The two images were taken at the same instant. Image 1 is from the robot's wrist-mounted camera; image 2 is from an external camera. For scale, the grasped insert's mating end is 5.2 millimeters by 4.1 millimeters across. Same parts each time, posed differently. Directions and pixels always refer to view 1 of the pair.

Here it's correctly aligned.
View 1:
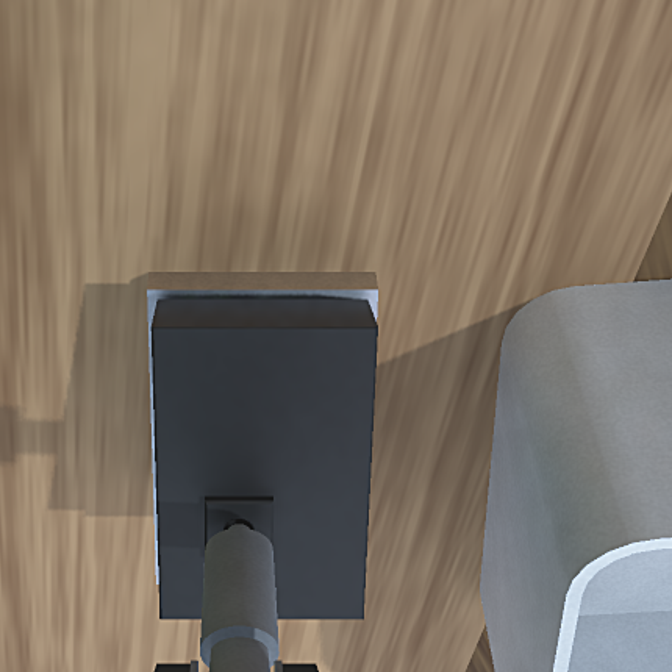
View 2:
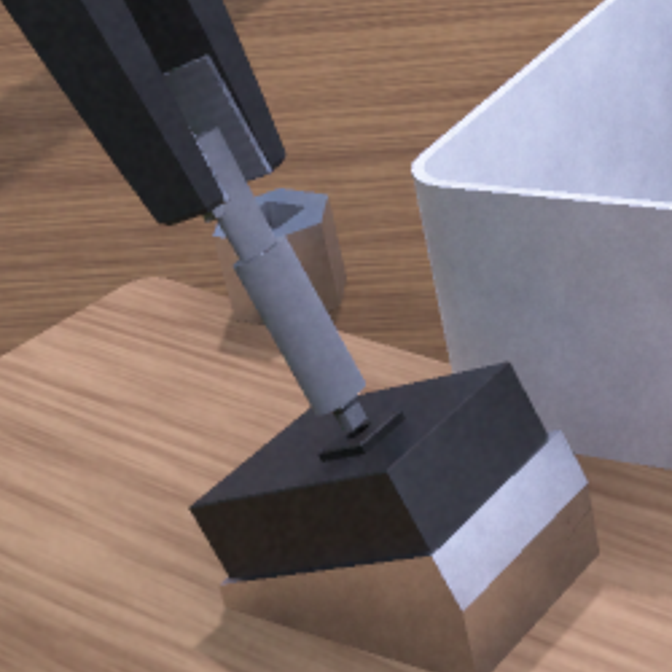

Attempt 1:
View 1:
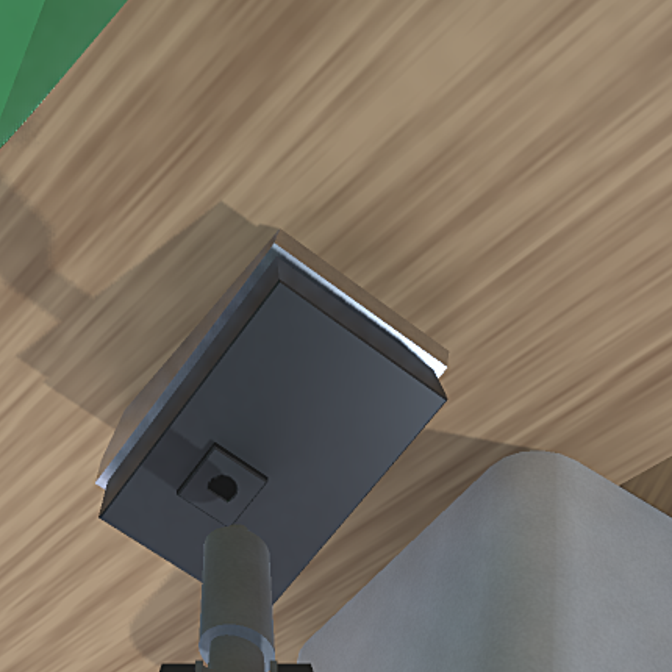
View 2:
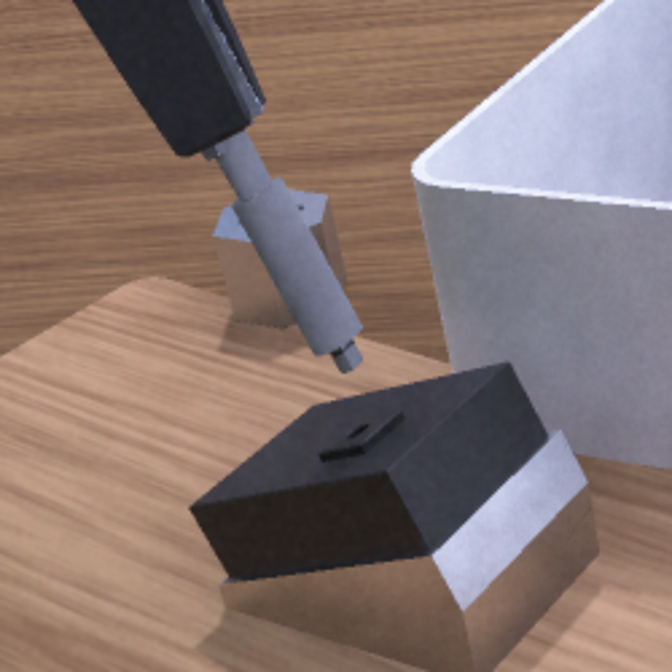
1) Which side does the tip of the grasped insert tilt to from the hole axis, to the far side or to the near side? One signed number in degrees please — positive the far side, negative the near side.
0
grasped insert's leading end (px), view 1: (236,535)
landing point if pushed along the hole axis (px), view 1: (236,508)

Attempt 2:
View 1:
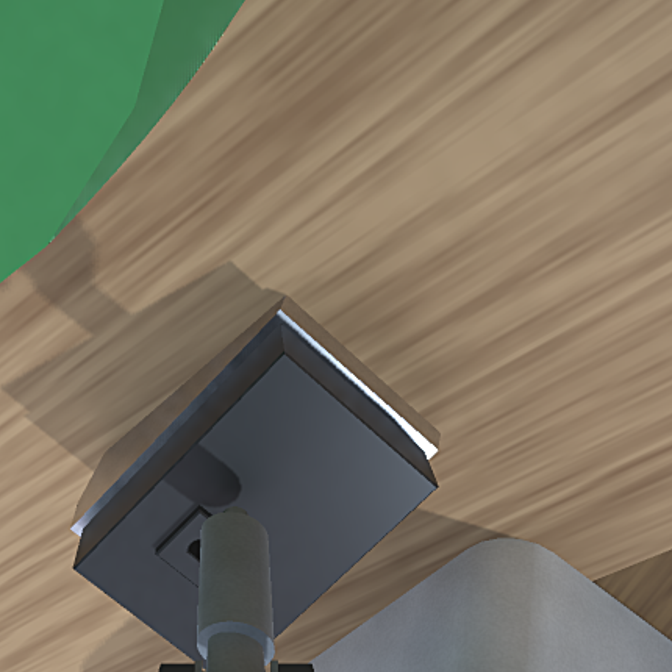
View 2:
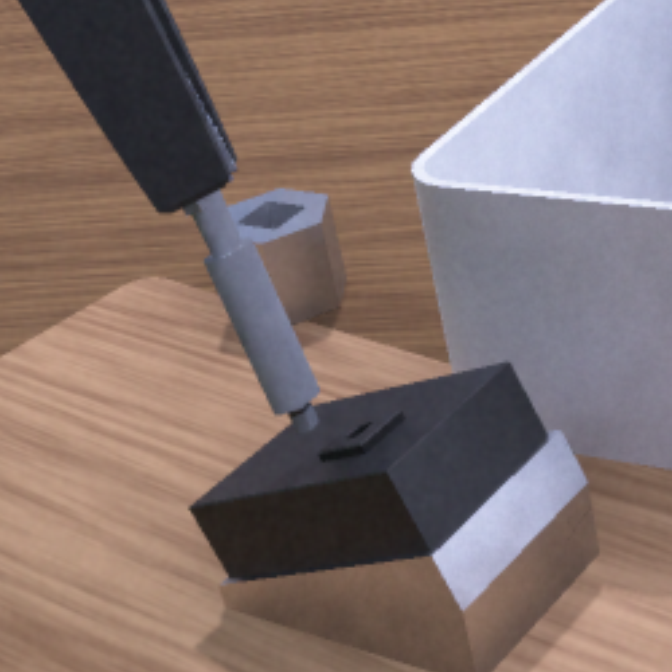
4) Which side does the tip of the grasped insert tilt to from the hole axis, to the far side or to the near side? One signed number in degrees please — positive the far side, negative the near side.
-5
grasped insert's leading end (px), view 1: (234,518)
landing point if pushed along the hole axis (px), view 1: (234,509)

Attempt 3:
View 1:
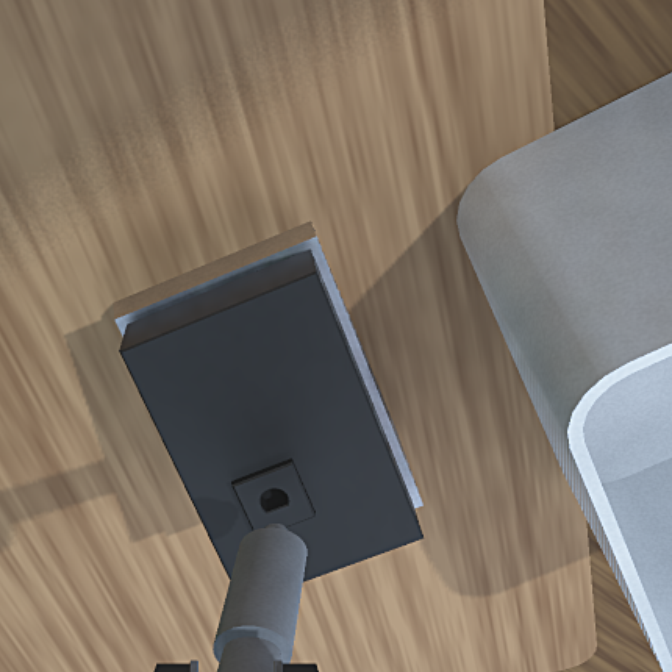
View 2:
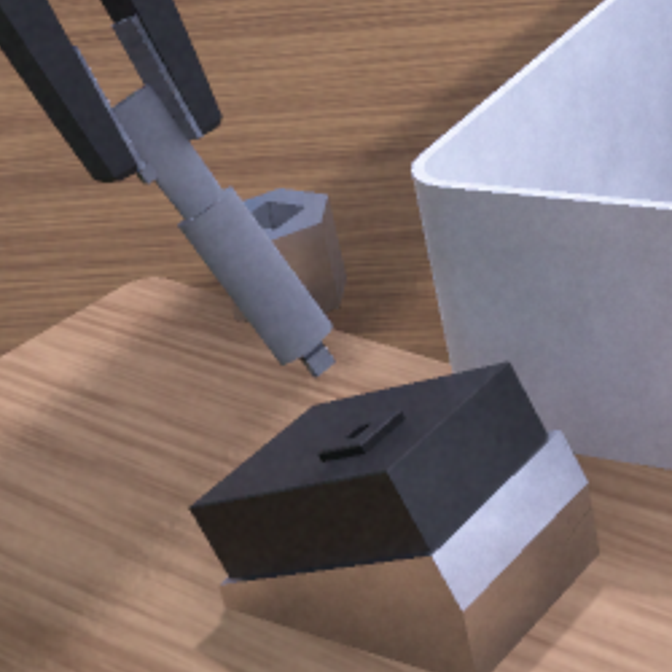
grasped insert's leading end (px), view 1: (276,535)
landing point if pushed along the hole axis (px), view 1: (273,502)

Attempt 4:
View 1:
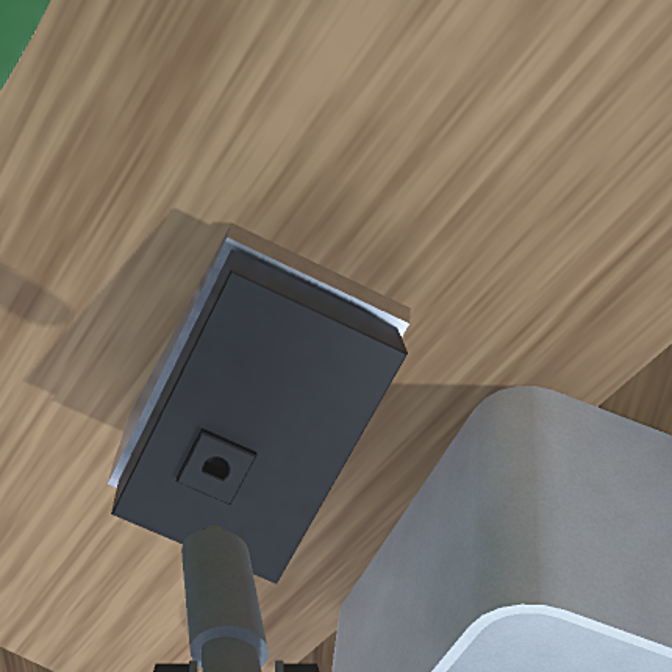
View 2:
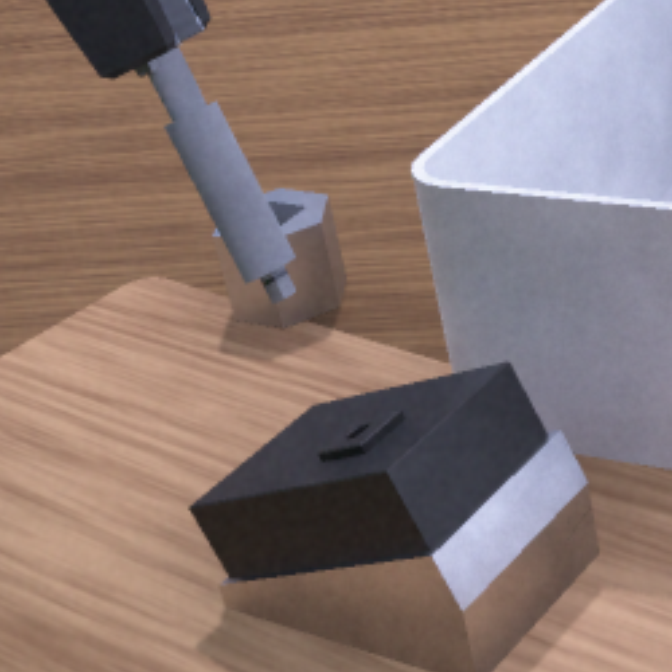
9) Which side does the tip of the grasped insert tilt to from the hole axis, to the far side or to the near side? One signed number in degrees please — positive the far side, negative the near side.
1
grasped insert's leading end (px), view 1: (213,537)
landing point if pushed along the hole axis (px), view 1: (216,469)

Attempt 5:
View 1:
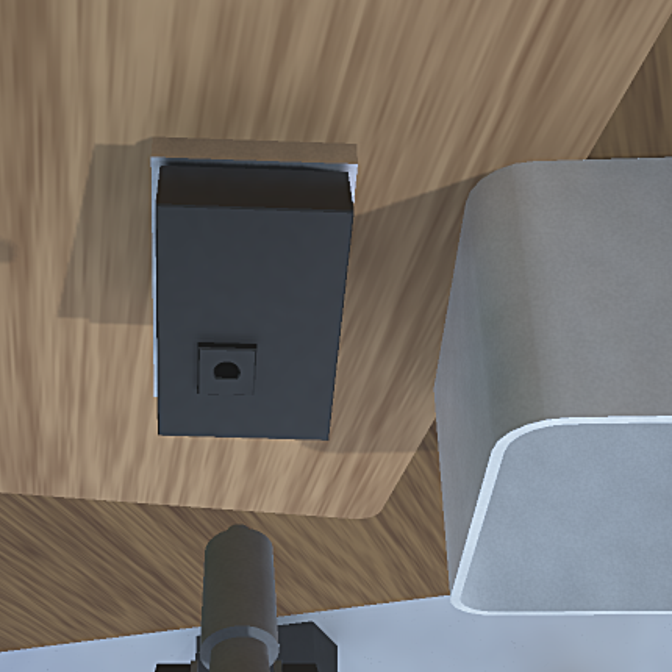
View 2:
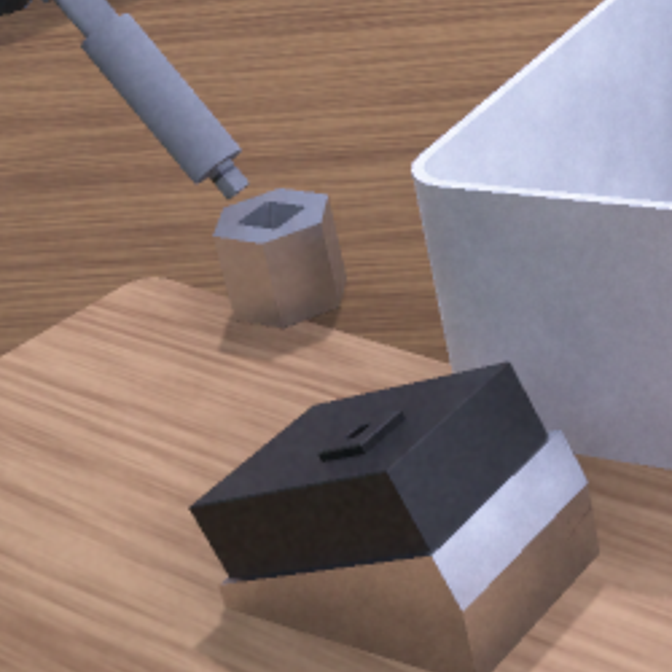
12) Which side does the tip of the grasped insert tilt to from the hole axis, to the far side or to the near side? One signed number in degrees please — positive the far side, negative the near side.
17
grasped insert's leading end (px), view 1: (238,535)
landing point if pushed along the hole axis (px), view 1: (238,372)
